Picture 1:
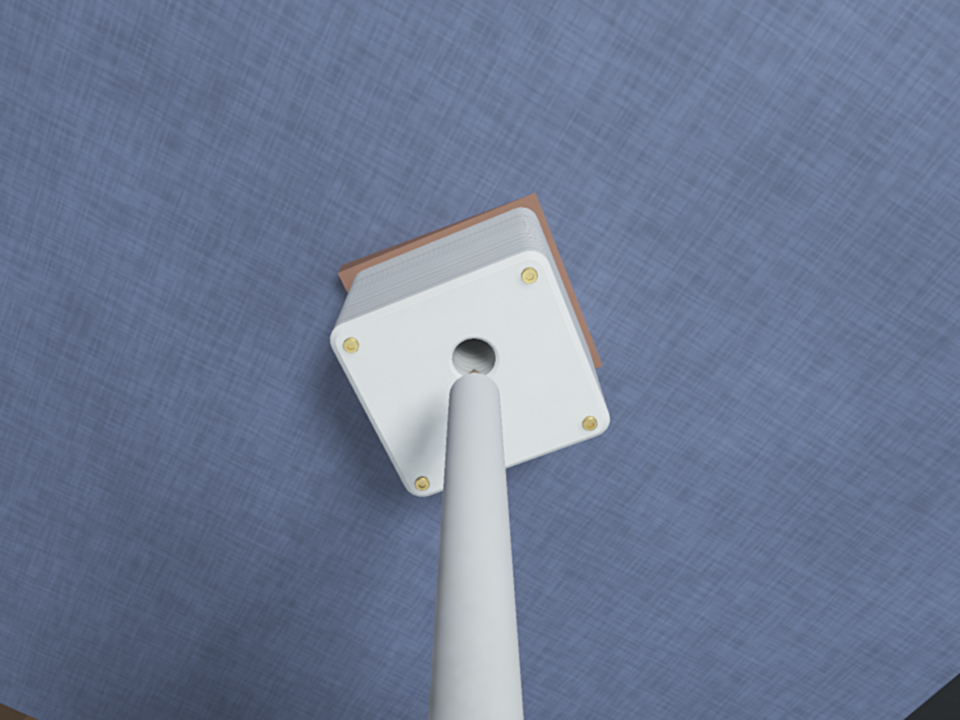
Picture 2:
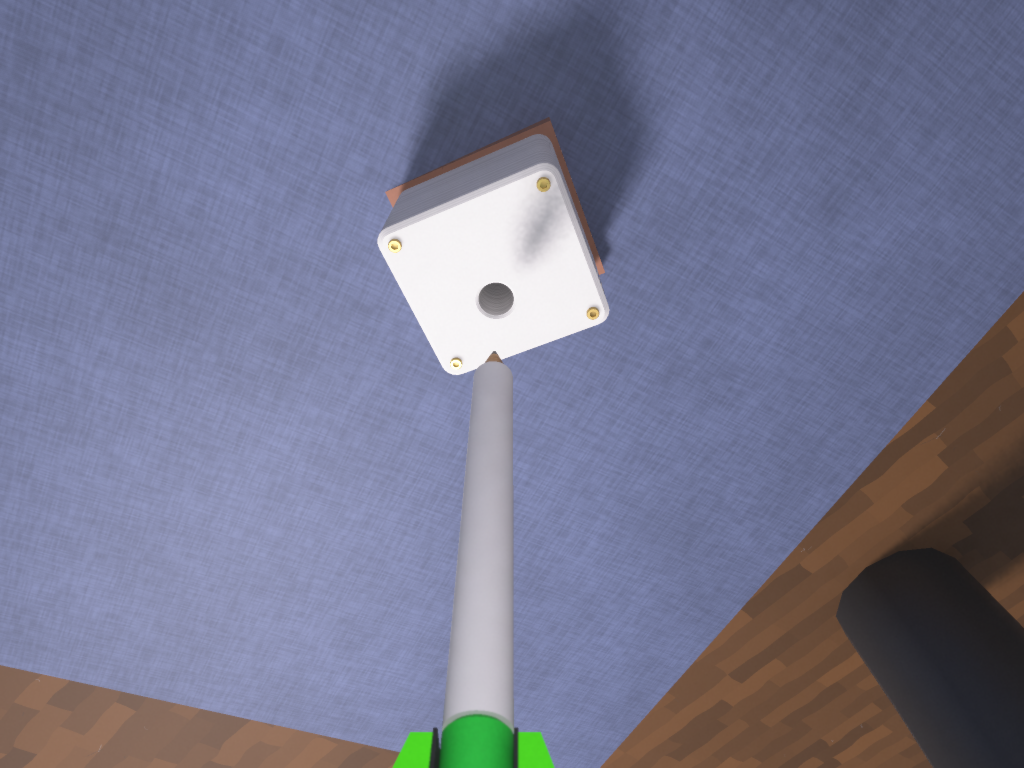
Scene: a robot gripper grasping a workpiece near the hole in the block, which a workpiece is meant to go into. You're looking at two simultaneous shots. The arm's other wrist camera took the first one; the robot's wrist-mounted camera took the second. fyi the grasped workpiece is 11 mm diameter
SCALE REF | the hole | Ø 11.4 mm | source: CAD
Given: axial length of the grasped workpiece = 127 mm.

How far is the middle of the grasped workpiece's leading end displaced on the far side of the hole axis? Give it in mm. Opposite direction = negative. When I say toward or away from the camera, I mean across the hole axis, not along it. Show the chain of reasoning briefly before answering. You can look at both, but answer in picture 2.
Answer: Picture 2: leading end at (494, 352), hole at (496, 300)
Picture 1: leading end at (474, 371), hole at (473, 360)
Let g be the gap along the axis, d the offset away from picture 2's camera, and s the offset to the right in picture 2
s ≈ 0.1 mm
In picture 2 it looks 15.3 mm out along the axis: 0.4 g + 0.92 d = 15.3
In picture 1 it looks 2.6 mm out along the axis: 0.4 g - 0.91 d - 0.04 s = 2.6
Solving: g = 22.3 mm, d = 6.9 mm
=> +6.9
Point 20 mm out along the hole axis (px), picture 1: (473, 394)
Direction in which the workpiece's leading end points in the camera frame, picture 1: [-0.01, -0.37, 0.93]
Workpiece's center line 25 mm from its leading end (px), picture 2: (492, 399)
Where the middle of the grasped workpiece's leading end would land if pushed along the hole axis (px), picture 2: (495, 320)
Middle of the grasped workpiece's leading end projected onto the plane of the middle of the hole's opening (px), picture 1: (474, 334)
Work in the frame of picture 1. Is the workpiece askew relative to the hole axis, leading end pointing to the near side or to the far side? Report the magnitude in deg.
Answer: 2 deg to the far side
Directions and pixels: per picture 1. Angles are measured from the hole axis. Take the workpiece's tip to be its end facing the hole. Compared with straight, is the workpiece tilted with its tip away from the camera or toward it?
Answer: It's tilted with its tip away from the camera.
